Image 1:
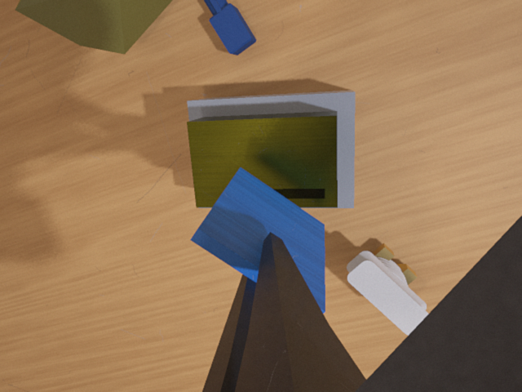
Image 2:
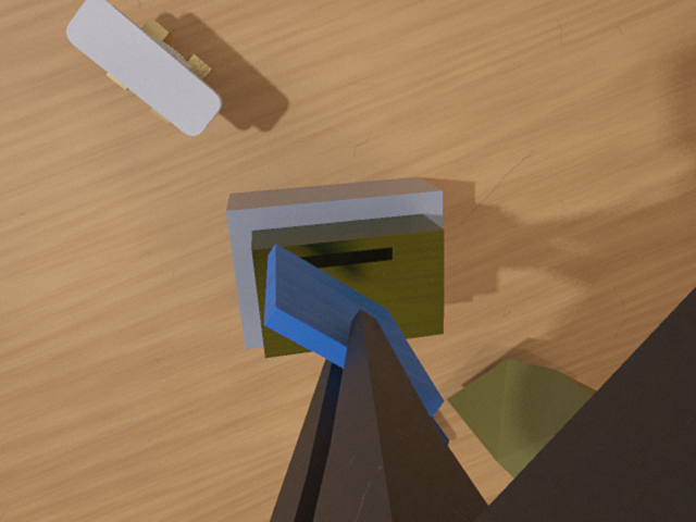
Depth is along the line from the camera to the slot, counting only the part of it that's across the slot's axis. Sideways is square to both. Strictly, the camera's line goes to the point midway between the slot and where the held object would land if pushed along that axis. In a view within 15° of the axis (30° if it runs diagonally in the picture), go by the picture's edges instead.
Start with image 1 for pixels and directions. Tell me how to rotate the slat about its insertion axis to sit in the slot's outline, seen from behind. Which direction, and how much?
Counterclockwise, 37 degrees
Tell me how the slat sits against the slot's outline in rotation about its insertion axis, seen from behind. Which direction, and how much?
Clockwise, 37 degrees
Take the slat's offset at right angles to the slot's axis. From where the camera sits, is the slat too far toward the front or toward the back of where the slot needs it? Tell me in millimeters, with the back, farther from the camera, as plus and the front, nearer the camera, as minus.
-3.9 mm
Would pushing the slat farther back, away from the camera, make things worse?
No
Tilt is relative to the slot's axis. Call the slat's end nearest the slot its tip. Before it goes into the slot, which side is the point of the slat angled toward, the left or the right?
It's angled toward the left.
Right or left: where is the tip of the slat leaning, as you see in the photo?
left
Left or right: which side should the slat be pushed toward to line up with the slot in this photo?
left
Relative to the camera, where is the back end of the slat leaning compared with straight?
Away from the camera
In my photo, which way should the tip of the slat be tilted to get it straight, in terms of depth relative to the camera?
Away from the camera
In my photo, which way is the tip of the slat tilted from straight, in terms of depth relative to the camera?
Toward the camera
